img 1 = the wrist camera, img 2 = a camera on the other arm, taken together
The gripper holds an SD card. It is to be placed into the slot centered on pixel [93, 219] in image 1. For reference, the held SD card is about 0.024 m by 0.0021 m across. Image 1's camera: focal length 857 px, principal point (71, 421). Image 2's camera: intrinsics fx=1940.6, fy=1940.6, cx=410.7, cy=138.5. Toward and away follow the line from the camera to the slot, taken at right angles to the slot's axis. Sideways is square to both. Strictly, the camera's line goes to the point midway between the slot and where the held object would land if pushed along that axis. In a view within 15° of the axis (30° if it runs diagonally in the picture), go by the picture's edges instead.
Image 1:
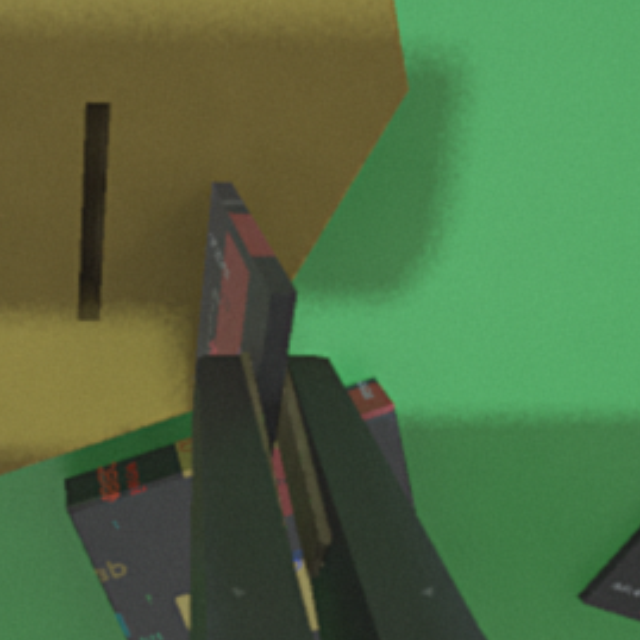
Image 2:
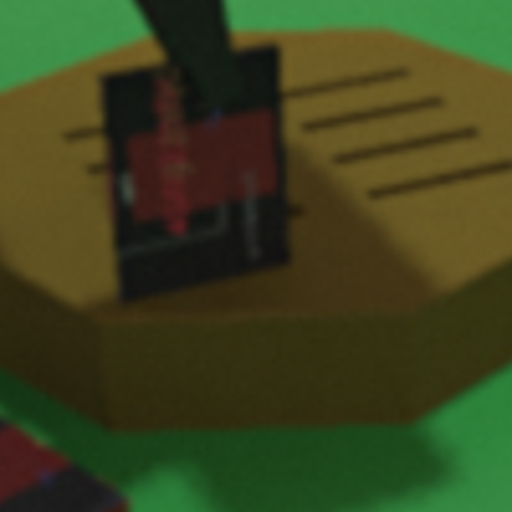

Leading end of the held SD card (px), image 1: (211, 285)
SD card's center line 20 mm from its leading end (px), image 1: (241, 363)
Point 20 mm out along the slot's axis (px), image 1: (106, 286)
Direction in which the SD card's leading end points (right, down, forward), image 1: [0.00, -0.51, 0.86]
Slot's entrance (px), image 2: (223, 226)
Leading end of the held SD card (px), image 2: (206, 281)
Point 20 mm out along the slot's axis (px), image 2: (216, 98)
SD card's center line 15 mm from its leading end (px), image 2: (199, 180)
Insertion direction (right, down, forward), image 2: [0.00, 0.90, 0.43]
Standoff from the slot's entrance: 0.2 mm
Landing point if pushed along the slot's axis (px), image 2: (206, 282)
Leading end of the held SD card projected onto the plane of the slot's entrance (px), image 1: (211, 285)
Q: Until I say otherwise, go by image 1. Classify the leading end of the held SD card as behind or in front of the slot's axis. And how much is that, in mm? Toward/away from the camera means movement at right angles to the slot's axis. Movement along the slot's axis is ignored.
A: 12.4 mm behind
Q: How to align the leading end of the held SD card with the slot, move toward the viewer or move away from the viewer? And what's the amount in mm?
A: 12.4 mm toward
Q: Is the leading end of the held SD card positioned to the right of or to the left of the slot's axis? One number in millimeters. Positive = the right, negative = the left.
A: 10.0
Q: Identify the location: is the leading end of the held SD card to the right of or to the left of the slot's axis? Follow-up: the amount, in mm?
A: 10.0 mm right
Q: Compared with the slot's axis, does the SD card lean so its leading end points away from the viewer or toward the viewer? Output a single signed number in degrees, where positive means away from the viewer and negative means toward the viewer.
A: 1
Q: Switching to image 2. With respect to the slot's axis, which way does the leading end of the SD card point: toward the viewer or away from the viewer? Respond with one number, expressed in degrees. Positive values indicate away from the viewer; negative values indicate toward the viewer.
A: -2
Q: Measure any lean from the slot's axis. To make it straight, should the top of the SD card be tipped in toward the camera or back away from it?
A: It should be tipped 2 degrees in toward the camera.
